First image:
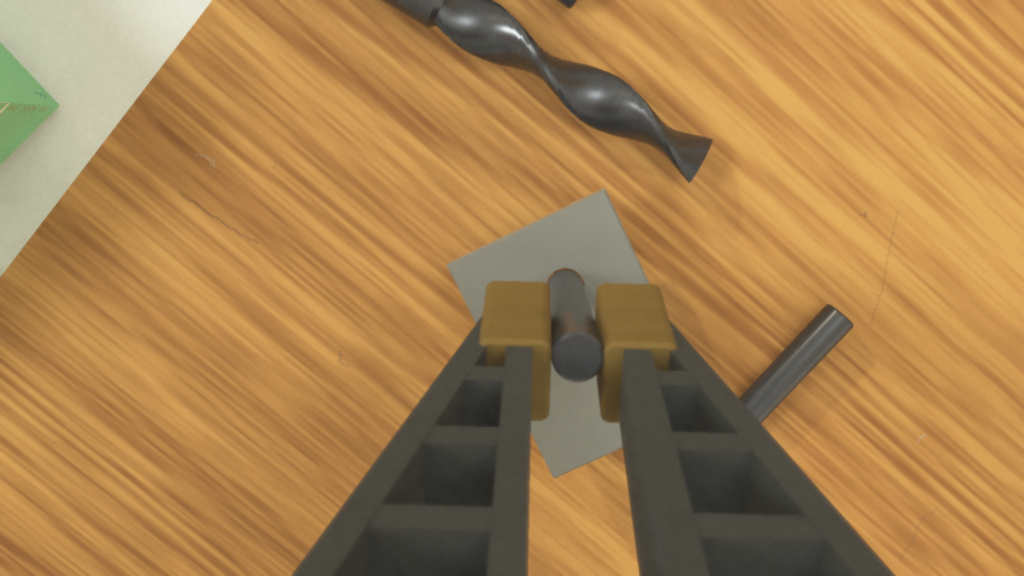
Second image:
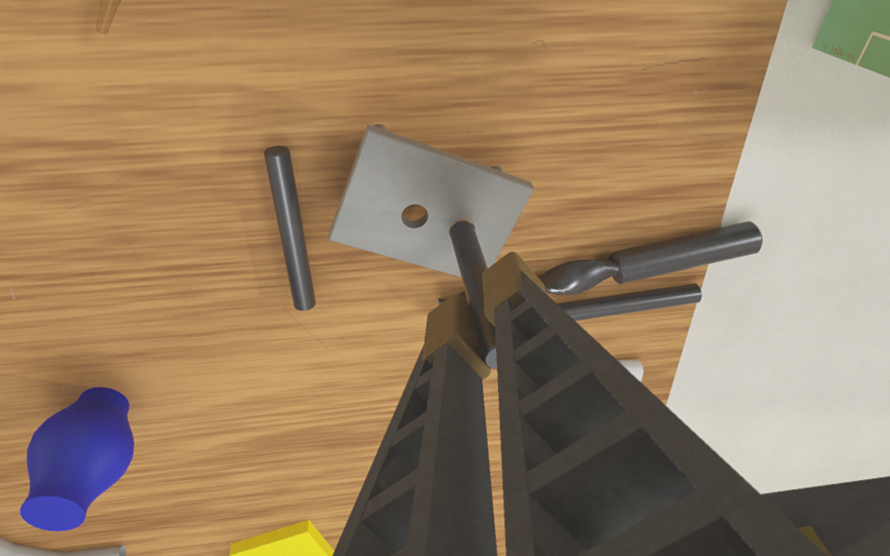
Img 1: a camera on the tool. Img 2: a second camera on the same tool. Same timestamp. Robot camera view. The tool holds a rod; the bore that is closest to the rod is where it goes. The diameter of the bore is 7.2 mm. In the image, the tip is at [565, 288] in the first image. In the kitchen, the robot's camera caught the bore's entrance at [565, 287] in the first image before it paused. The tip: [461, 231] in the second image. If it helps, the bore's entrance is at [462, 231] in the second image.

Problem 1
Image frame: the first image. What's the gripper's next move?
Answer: It's lined up and straight, so push it straight in.
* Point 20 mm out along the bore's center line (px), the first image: [569, 308]
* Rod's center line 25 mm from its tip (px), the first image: [570, 315]
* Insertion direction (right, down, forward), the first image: [0.03, -0.17, 0.99]
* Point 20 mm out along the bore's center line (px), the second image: [474, 271]
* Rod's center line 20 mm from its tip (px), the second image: [474, 271]
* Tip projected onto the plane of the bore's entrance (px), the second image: [461, 230]
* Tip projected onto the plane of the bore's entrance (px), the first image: [565, 287]
